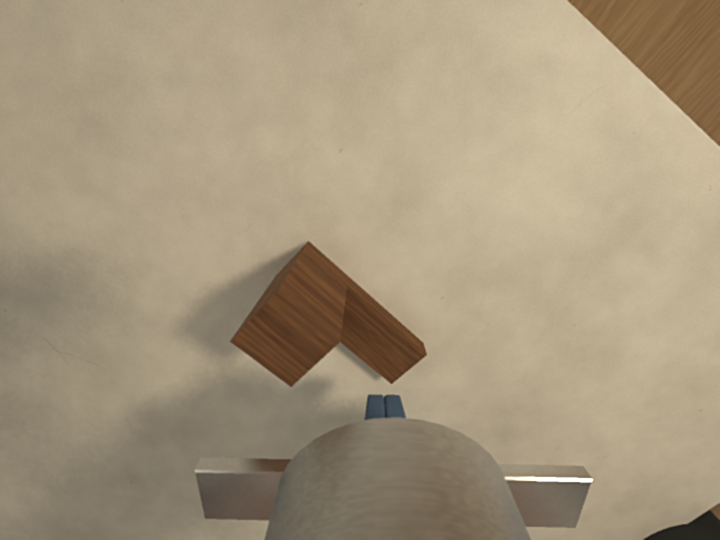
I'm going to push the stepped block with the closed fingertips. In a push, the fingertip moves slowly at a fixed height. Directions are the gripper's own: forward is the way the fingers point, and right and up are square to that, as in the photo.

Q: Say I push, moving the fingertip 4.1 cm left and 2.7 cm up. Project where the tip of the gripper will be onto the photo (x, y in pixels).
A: [295, 353]

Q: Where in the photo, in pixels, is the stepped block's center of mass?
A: [323, 311]

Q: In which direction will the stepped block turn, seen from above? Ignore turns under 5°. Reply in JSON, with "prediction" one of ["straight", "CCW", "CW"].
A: {"prediction": "CW"}
